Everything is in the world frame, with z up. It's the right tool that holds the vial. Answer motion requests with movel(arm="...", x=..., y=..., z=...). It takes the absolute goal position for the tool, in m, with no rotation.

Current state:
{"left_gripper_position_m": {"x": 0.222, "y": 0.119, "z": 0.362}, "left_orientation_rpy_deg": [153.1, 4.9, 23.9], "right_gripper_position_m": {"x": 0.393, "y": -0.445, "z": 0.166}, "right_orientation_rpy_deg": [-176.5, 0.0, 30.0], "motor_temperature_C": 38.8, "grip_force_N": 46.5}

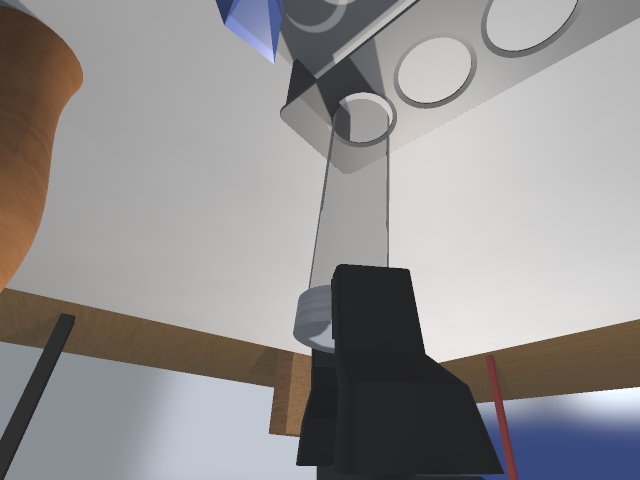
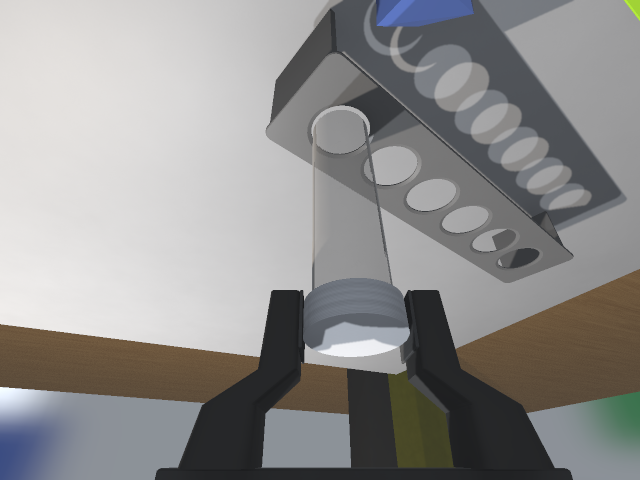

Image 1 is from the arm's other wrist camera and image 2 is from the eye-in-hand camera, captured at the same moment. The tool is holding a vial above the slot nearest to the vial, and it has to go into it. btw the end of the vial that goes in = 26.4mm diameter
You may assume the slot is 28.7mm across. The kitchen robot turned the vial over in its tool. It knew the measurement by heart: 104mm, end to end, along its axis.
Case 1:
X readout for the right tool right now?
0.393

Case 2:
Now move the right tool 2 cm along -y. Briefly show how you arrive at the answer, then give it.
Now at {"x": 0.393, "y": -0.445, "z": 0.166}
Move by {"x": 0.000, "y": -0.020, "z": 0.000}
x: 0.393 + 0.000 = 0.393
y: -0.445 - 0.020 = -0.465
z: 0.166 + 0.000 = 0.166
=> movel(arm="right", x=0.393, y=-0.465, z=0.166)
